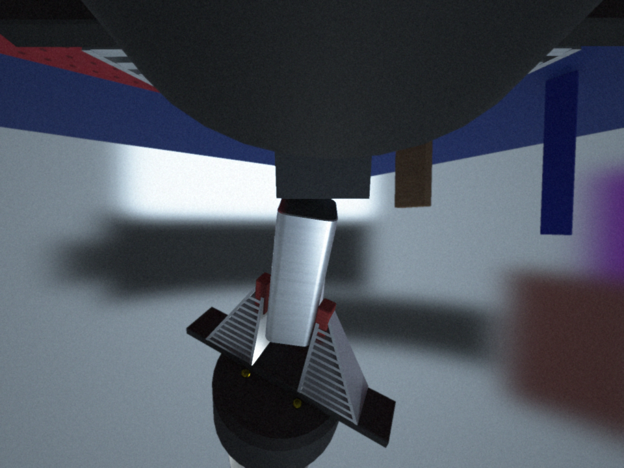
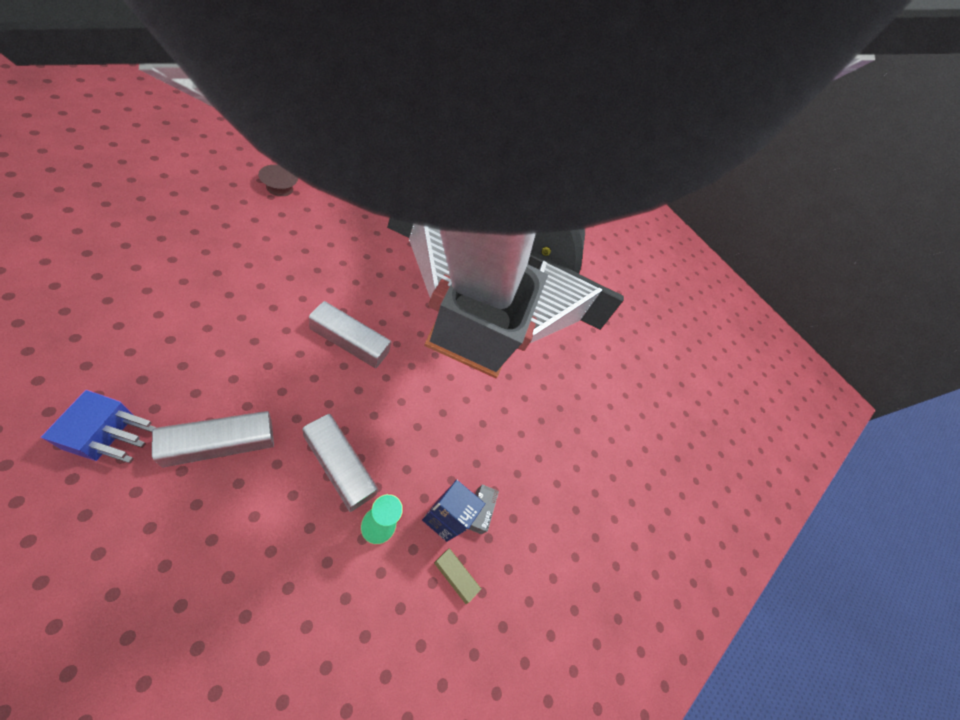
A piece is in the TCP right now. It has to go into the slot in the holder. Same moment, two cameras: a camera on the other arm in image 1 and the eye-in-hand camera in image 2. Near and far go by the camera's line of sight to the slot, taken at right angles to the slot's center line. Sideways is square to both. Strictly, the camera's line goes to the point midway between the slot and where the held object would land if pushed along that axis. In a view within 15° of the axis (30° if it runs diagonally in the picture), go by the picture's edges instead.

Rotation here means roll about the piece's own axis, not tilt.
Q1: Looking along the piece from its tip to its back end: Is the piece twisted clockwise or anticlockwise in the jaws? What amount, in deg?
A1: 23 degrees anticlockwise
